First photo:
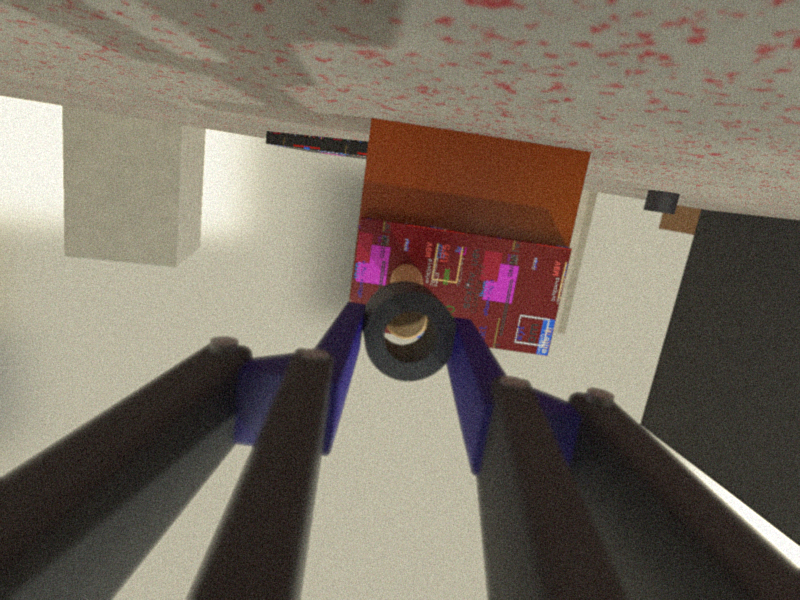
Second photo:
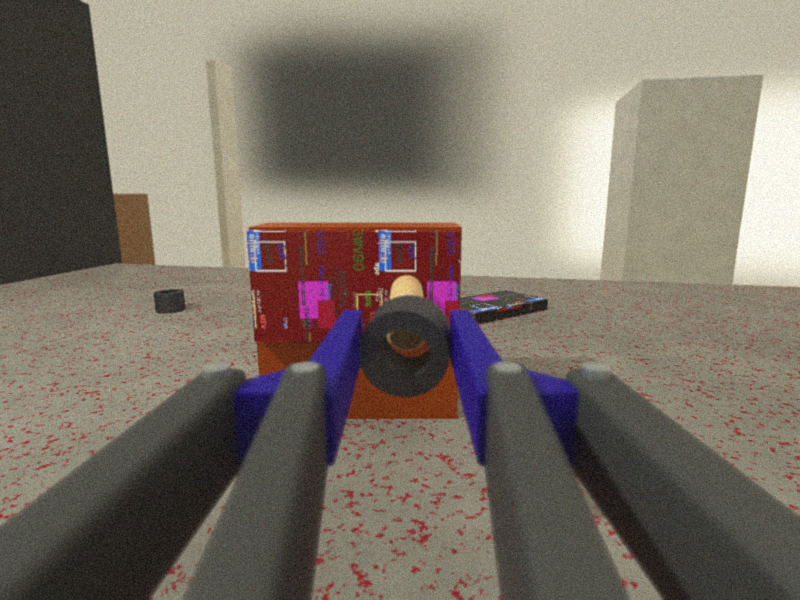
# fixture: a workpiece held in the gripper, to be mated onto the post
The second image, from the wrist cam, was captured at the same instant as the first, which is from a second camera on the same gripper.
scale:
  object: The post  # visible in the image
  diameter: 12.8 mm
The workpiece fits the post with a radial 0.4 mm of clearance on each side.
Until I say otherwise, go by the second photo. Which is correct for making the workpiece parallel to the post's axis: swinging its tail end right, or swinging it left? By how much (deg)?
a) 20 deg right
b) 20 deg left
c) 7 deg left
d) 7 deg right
d
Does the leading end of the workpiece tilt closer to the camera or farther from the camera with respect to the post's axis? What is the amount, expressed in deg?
Closer, 2 deg
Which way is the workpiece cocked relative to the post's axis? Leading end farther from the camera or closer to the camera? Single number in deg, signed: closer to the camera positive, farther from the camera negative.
2
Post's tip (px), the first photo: (406, 319)
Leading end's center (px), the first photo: (403, 321)
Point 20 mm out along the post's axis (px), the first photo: (406, 340)
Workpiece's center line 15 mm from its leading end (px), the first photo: (410, 336)
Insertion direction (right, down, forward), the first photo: [0.00, -0.24, 0.97]
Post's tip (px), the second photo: (406, 331)
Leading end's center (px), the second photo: (410, 334)
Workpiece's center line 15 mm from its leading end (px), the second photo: (403, 353)
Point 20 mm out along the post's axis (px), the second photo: (407, 353)
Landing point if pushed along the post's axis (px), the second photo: (410, 331)
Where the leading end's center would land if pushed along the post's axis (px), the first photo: (403, 318)
